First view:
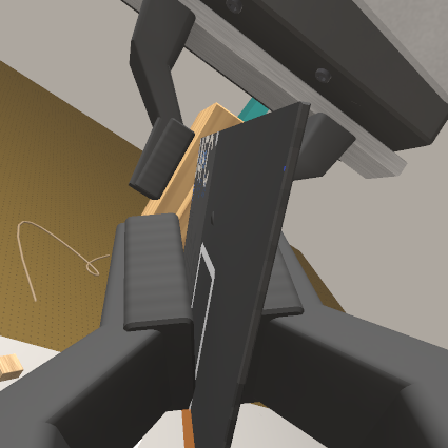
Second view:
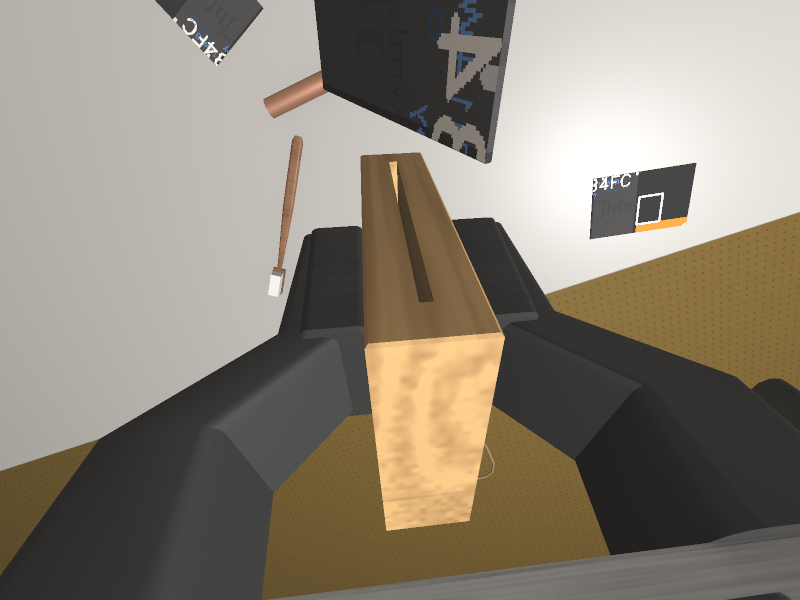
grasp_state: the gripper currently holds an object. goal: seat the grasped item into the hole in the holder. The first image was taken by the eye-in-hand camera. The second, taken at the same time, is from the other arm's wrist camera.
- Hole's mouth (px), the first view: [180, 212]
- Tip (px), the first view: [188, 233]
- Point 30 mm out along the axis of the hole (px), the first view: [187, 230]
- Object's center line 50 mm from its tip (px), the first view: [204, 284]
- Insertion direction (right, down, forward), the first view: [-0.08, -0.38, 0.92]
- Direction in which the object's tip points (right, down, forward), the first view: [-0.05, -0.36, 0.93]
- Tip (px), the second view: [381, 115]
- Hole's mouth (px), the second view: [404, 209]
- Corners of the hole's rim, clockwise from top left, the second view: [389, 162], [396, 162], [433, 298], [418, 300]
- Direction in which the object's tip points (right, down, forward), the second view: [-0.02, 0.79, 0.61]
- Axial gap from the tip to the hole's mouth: 15.2 mm
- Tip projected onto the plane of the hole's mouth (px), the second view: [386, 204]
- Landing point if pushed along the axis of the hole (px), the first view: [184, 223]
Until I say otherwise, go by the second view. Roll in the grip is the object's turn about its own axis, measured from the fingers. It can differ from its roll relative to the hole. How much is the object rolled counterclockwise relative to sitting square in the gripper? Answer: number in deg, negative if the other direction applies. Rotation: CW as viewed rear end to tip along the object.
-13
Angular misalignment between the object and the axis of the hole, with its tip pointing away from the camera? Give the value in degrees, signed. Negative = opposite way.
0
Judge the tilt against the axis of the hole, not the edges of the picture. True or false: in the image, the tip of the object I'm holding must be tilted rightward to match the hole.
True
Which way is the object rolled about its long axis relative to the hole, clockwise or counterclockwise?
Counterclockwise
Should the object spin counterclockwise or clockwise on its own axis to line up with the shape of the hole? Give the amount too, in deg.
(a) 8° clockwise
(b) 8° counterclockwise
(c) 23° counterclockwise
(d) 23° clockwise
d
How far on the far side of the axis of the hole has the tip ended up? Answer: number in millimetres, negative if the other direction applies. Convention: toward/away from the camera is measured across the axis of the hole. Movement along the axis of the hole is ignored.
2.3
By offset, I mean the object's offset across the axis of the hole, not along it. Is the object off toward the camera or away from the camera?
away from the camera
